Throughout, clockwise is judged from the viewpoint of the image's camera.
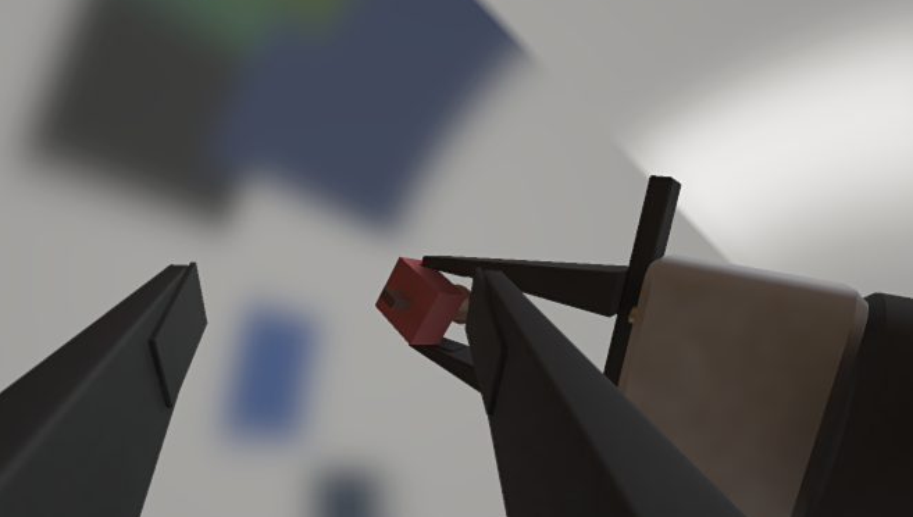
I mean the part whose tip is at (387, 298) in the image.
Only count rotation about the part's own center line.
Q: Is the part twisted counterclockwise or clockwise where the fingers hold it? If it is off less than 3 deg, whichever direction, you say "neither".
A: Clockwise
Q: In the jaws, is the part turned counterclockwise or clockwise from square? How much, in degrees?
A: Clockwise, 20 deg
